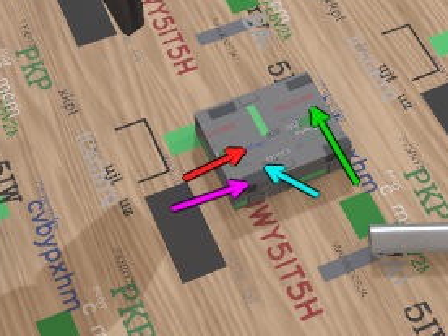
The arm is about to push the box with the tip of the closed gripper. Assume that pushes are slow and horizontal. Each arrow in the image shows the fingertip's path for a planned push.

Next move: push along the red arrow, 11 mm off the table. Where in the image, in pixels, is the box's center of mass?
(272, 138)

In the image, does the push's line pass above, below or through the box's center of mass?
Through it

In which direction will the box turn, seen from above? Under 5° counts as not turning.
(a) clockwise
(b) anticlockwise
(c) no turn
c
